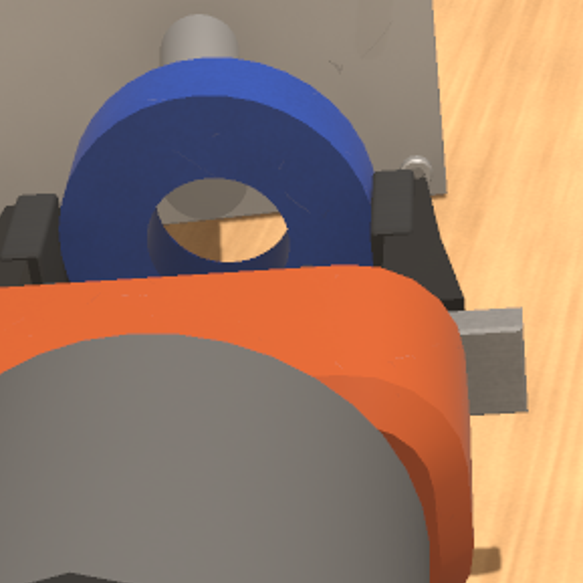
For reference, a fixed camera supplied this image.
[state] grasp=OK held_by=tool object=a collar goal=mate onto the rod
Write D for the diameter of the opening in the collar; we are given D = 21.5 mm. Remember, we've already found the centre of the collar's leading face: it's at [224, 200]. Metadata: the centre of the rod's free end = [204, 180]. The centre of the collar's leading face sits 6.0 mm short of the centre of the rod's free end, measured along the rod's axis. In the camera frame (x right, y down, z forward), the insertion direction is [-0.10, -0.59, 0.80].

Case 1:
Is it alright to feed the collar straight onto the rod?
Not yet. Tilt the collar's rear end 5° right, pivoting on its leading end. Move the collar 3.0 mm left. Then guide it straight on.
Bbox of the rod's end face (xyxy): [160, 140, 248, 219]
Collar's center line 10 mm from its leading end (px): [220, 231]
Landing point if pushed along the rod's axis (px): [223, 183]
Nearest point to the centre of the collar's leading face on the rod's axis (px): [204, 197]
